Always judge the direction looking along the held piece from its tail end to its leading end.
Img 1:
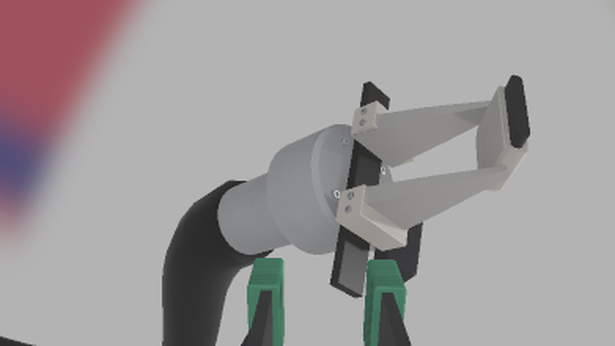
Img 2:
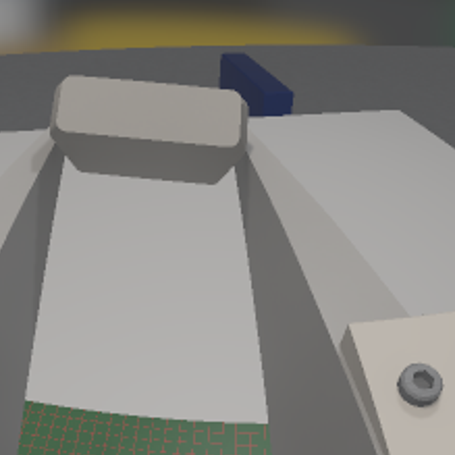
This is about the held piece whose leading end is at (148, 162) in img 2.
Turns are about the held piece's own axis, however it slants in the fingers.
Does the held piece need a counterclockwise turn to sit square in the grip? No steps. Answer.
Yes
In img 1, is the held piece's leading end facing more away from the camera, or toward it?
Toward
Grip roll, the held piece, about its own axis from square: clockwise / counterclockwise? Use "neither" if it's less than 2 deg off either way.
Clockwise
